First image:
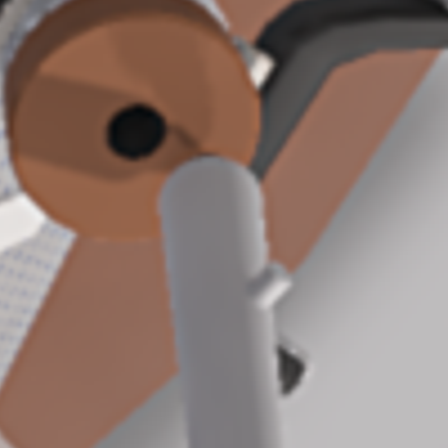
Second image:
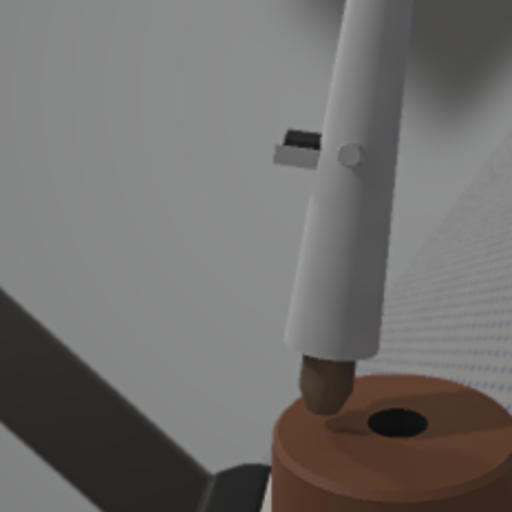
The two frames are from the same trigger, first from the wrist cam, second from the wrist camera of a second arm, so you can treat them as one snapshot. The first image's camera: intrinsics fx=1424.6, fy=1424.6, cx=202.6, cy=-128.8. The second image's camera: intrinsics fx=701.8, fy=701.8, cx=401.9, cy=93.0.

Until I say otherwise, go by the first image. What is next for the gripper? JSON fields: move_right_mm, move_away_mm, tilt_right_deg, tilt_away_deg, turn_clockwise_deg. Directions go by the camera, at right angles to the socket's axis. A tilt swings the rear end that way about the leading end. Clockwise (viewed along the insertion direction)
{"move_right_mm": -3.8, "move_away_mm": -3.9, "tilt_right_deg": 8, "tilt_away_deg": 3, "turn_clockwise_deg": 0}

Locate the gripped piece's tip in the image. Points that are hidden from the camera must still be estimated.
(206, 167)

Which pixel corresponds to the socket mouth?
(136, 132)

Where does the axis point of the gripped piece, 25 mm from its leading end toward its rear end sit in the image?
(232, 407)

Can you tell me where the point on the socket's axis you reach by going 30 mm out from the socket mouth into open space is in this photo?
(227, 421)

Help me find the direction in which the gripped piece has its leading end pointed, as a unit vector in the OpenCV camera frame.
[-0.05, -0.31, 0.95]

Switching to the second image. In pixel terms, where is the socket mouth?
(397, 422)

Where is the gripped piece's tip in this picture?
(322, 408)

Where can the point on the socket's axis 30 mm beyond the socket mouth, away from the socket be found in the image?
(404, 8)

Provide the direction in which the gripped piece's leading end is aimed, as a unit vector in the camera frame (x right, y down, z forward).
[-0.13, 0.99, -0.06]

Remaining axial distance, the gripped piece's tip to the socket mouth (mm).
1.3 mm

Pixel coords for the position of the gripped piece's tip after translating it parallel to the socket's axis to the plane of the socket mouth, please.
(322, 426)

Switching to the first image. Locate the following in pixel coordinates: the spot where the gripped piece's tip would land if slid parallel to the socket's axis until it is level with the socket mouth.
(202, 158)

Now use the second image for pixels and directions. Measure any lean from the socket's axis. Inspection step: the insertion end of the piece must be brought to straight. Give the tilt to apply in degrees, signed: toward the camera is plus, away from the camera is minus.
-4.4°
